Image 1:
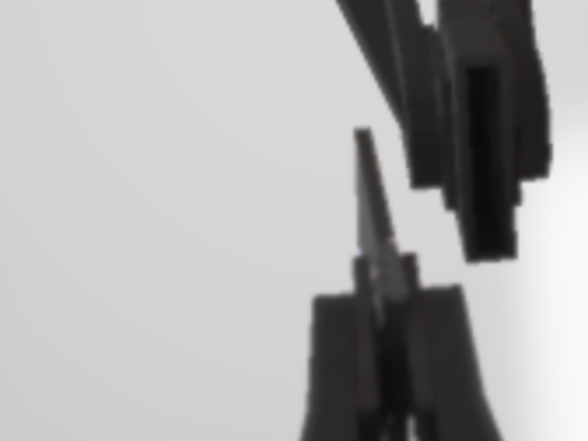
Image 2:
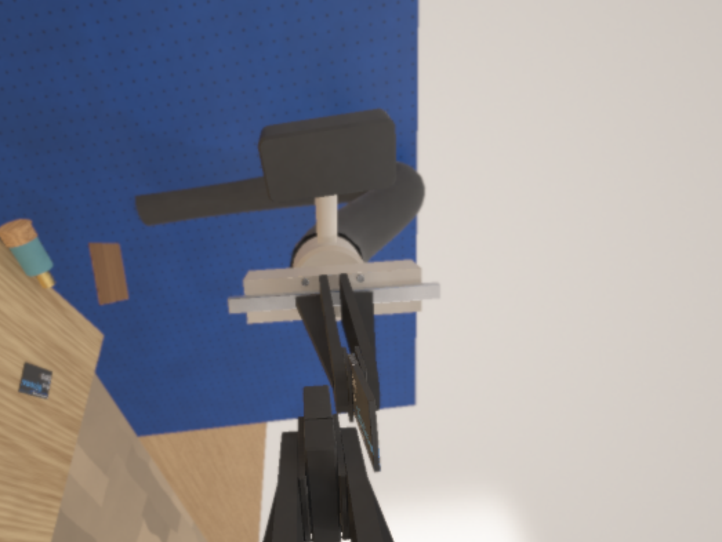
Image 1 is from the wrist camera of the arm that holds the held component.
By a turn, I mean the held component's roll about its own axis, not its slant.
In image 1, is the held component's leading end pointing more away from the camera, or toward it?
away
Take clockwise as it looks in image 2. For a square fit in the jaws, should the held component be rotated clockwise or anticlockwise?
clockwise
